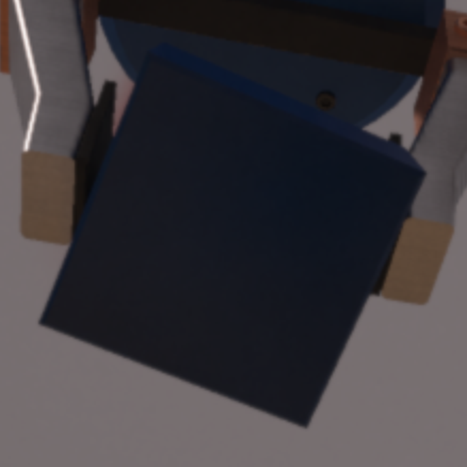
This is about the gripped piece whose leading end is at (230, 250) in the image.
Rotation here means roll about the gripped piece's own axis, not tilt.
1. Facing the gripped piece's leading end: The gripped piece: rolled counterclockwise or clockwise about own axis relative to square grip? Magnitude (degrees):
13 degrees clockwise

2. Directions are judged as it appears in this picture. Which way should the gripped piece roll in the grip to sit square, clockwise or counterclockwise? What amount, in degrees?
13 degrees counterclockwise

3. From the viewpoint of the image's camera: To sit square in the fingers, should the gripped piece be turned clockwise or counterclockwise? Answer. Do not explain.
counterclockwise

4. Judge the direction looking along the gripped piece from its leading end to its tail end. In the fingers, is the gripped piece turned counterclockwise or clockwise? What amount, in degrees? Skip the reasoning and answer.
13 degrees clockwise
